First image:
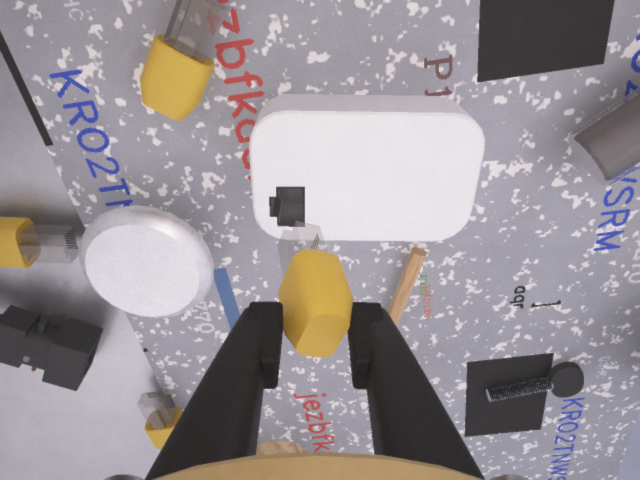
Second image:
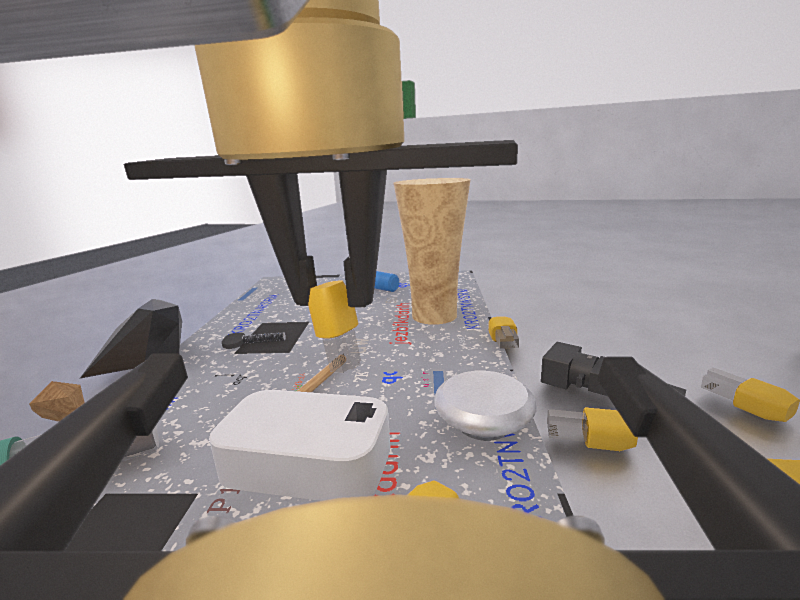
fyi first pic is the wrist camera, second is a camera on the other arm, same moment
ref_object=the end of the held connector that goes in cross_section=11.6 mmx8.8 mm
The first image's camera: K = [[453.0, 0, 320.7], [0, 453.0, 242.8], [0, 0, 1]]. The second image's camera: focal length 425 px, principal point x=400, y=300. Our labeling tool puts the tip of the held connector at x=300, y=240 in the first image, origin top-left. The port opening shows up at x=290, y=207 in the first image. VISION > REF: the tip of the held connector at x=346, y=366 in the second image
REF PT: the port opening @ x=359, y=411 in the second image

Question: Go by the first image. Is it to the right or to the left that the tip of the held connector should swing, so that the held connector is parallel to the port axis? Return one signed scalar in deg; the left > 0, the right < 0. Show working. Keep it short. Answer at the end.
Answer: Tip at x=300, y=240
30 mm back along its center line: x=319, y=323
If it were straight, that would be at x=296, y=316
The difference has a component of 24.5 px to the right
At about 4.81 px/mm, that's 24.5 / 4.81 = 5.1 mm
Its back end leans asin(5.1 / 30) = 10° that way, so its tip points to the left
=> -10
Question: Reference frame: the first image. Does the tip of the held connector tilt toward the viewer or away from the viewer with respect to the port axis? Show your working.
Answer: If it were straight, the held connector would be seen about 31° from end-on
It's seen about 36° from end-on
Its back end leans 36 - 31 = 5° away from the viewer, so its tip points toward the viewer
=> Toward
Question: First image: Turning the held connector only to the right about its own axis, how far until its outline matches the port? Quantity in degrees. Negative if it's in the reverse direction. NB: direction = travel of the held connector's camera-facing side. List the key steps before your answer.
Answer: Across its tip, its midline runs from x=284, y=237 to x=315, y=244
Matched to the port, that would run from x=283, y=242 to x=316, y=239
So it's rolled about 20° to the right
=> -20
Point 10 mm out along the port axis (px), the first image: x=289, y=223
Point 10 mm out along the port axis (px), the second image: x=357, y=390
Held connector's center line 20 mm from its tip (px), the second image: x=334, y=318
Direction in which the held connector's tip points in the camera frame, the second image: [0.19, 0.96, 0.22]
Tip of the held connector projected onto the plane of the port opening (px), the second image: x=350, y=412
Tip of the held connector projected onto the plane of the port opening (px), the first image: x=302, y=204
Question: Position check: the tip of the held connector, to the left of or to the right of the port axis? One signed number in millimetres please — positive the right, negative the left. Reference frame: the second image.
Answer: -3.6
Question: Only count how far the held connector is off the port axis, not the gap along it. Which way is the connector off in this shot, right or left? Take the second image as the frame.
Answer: It's off to the left.
